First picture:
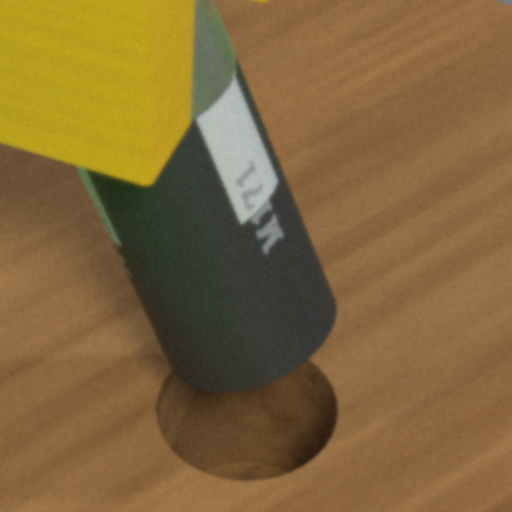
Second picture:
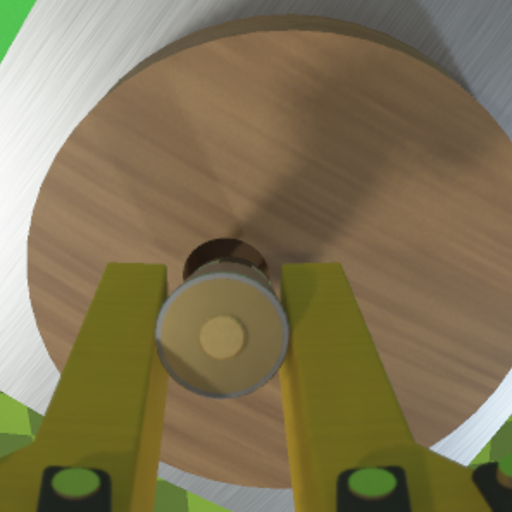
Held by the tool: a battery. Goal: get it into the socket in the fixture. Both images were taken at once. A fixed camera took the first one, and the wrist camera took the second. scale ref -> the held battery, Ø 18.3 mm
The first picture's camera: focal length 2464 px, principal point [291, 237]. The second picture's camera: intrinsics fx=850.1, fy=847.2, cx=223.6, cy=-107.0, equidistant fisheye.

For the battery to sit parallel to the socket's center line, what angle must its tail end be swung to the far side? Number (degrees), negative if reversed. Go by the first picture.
-10
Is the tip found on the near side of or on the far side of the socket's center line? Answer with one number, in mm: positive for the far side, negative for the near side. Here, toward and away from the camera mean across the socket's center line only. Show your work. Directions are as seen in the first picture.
The first picture: tip at [253, 333], socket at [247, 408]
The second picture: tip at [229, 298], socket at [226, 276]
Let g be the gap along the axis, d the offset away from the first picture's camera, and s the offset to the right in the first picture
s ≈ 0.6 mm
In the first picture it looks 7.7 mm out along the axis: 0.64 g + 0.77 d = 7.7
In the second picture it looks 4.5 mm out along the axis: 0.42 g - 0.42 d + 0.8 s = 4.5
Solving: g = 10.7 mm, d = 1.1 mm
Answer: 1.1
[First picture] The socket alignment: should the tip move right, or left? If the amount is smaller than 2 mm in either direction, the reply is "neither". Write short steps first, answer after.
Tip at [253, 333], socket at [247, 408]
Gap along the axis ≈ 10.7 mm
Pushed straight in, it lands at [252, 400]
Its miss has a component of 5.5 px right
Scale that way ≈ 9.47 px/mm
Offset = 5.5 / 9.47 = 0.6 mm
Answer: neither
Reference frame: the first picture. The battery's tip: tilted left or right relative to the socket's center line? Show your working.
Tip at [253, 333]
20 mm back along its center line: [187, 182]
If it were straight, that would be at [255, 197]
The difference has a component of 68.1 px left
At about 10.28 px/mm, that's 68.1 / 10.28 = 6.6 mm
Its tail end leans asin(6.6 / 20) = 19° that way, so its tip points right
Answer: right
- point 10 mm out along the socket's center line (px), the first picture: [247, 346]
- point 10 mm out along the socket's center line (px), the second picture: [223, 296]
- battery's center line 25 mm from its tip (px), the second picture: [227, 309]
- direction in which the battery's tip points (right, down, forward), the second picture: [0.02, 0.38, 0.92]
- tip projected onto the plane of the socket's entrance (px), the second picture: [231, 277]
